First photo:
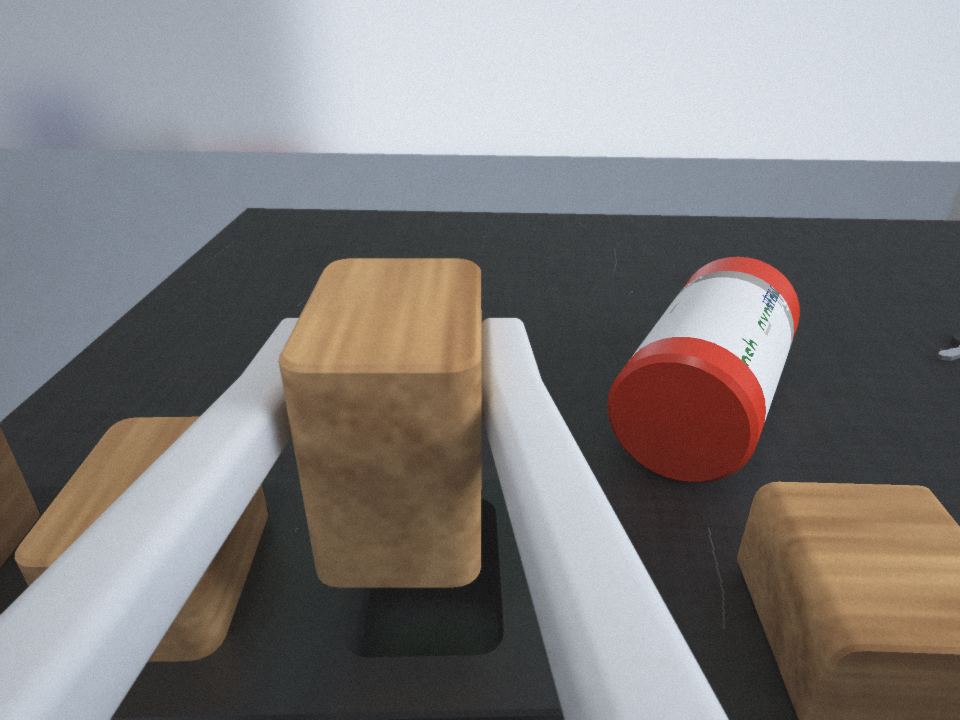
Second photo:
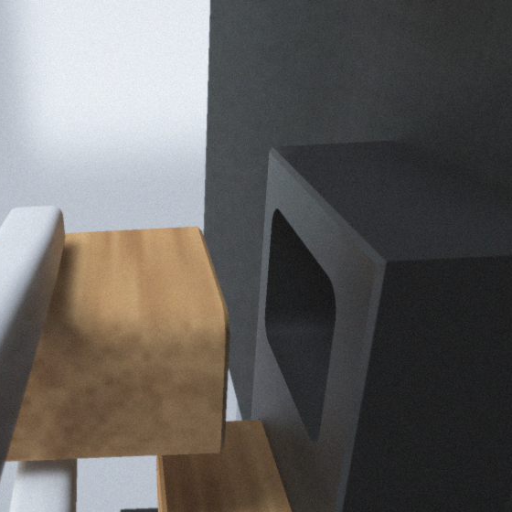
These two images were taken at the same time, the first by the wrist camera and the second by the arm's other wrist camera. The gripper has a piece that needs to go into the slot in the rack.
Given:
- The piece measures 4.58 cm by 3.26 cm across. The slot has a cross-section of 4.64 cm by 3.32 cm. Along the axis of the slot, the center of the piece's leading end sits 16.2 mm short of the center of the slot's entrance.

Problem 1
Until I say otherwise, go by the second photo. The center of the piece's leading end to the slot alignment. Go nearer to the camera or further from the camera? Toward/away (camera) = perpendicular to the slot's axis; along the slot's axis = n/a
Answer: Nearer
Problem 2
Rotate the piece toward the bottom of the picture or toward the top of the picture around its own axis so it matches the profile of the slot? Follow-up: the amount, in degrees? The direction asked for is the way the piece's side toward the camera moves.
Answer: Up, 1 deg
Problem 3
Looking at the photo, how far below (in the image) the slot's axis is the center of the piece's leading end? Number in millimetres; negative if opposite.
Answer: 2.3
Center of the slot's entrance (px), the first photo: (427, 567)
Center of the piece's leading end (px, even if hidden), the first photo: (407, 507)
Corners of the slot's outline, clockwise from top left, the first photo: (368, 499), (495, 497), (505, 654), (340, 657)
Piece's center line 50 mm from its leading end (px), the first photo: (392, 303)
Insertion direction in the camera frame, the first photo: [0.00, 0.86, 0.51]
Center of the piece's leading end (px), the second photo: (210, 331)
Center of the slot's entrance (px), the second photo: (292, 315)
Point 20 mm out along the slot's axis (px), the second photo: (194, 320)
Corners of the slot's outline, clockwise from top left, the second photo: (273, 201), (339, 291), (316, 454), (263, 331)
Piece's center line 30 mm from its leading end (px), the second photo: (69, 337)
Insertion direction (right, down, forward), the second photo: [1.00, -0.05, -0.03]
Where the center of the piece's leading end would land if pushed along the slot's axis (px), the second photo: (288, 327)
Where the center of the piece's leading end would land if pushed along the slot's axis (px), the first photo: (411, 559)
